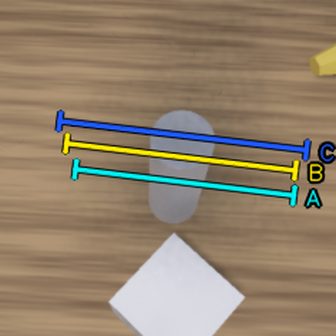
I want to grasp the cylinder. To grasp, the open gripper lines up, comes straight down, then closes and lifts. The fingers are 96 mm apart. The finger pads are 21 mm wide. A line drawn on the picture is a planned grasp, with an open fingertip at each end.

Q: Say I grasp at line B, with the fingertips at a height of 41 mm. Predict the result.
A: It's held firmly, and lifts cleanly.
